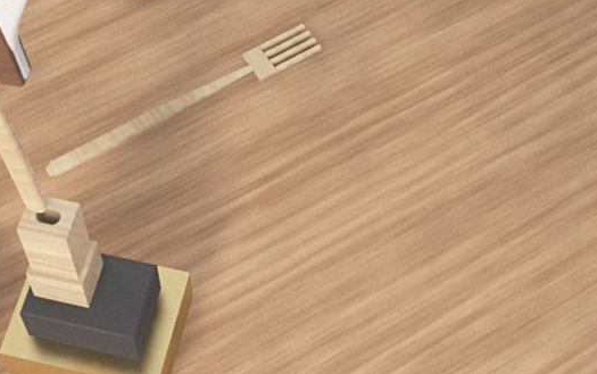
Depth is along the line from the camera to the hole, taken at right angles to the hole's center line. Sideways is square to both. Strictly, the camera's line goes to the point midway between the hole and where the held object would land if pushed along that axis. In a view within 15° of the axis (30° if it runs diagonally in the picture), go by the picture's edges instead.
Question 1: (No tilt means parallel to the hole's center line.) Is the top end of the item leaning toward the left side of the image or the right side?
Left side

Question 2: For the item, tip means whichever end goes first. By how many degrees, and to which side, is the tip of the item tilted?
3° to the right

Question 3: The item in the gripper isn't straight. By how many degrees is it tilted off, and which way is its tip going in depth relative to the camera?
2°, tip away from the camera

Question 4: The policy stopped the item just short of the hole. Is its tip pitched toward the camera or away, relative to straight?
Its tip is pitched away from the camera.

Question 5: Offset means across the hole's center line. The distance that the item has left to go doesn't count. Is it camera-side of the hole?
No.

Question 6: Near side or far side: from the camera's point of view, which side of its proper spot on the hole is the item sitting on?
Far side

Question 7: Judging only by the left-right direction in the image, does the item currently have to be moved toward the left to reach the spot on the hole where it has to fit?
No
